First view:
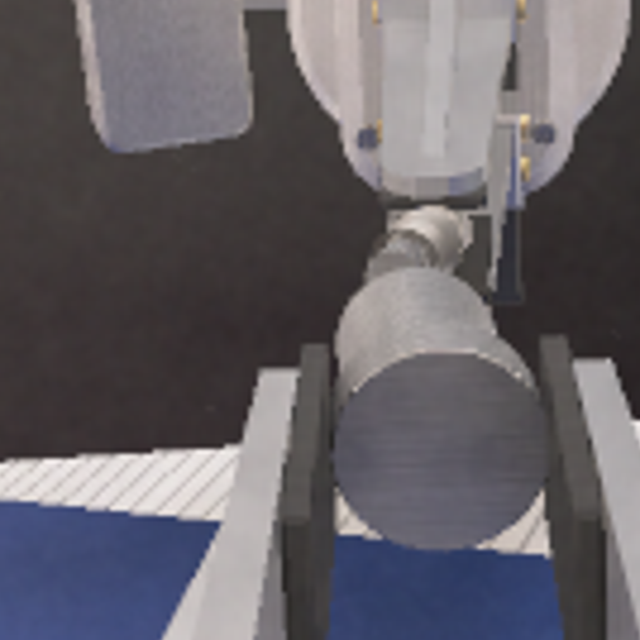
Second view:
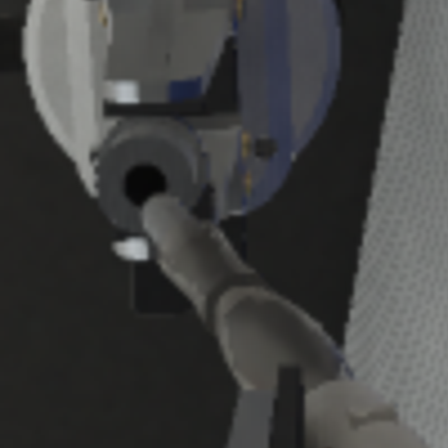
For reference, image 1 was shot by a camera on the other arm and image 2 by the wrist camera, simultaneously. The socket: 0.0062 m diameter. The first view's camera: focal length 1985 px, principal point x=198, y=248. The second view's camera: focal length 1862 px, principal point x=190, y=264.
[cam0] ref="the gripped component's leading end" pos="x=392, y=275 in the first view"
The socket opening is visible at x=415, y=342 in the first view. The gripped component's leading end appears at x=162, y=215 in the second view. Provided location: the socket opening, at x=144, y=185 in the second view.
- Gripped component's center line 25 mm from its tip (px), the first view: x=409, y=260
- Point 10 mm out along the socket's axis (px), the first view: x=406, y=305
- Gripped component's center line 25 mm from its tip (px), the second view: x=211, y=274
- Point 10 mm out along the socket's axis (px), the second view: x=140, y=195
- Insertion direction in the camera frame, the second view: [0.03, -0.17, 0.98]
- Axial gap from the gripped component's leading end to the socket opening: 29.8 mm
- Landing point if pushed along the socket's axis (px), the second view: x=171, y=183
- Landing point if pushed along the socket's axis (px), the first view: x=416, y=382

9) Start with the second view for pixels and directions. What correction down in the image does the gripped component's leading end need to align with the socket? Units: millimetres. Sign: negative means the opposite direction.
0.3

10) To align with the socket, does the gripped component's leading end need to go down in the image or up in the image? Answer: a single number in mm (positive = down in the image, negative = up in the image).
0.3

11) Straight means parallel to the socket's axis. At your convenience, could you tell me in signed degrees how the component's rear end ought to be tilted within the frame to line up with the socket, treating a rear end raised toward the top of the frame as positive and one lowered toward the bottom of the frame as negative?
+7°

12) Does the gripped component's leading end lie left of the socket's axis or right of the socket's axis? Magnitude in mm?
3.7 mm right

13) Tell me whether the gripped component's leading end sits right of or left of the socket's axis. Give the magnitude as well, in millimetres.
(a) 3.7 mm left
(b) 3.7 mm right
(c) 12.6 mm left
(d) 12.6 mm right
b

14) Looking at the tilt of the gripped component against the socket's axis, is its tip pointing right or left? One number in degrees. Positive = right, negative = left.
-15

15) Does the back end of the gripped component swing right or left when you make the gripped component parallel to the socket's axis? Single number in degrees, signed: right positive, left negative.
-15

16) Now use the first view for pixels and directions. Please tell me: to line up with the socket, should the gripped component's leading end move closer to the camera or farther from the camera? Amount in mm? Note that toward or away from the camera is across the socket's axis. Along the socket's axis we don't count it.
3.7 mm closer

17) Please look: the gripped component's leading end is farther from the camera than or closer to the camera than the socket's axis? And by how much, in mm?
3.7 mm farther
